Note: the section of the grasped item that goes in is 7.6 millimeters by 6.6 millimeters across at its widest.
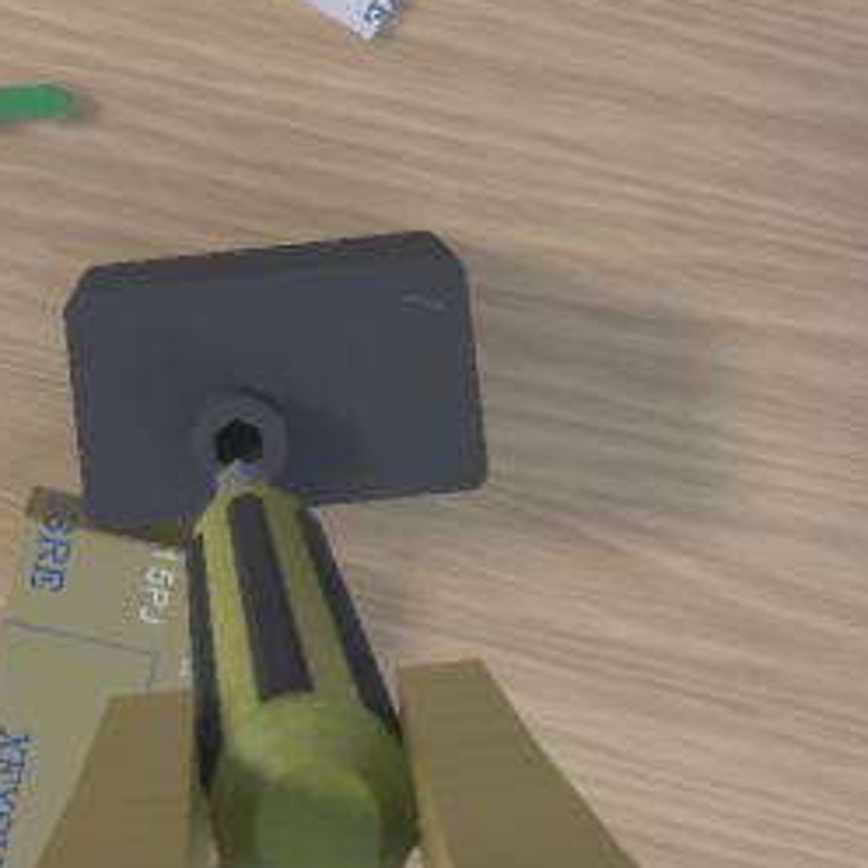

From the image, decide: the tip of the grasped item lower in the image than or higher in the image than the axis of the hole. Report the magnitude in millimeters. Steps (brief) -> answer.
Leading end at [241, 486], hole at [239, 445]
Gap along the axis ≈ 27.5 mm
Pushed straight in, it lands at [239, 433]
Its miss has a component of 12.2 px up in the image
Scale that way ≈ 6.7 px/mm
Offset = 12.2 / 6.7 = 1.8 mm
Final answer: Higher, 1.8 mm

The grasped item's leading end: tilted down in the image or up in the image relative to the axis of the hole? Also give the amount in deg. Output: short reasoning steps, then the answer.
Leading end at [241, 486]
50 mm back along its center line: [264, 591]
If it were straight, that would be at [247, 629]
The difference has a component of 37.0 px up in the image
At about 9.83 px/mm, that's 37.0 / 9.83 = 3.8 mm
Its rear end leans asin(3.8 / 50) = 4° that way, so its leading end points down in the image
Final answer: Down, 4°
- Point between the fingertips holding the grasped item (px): [302, 746]
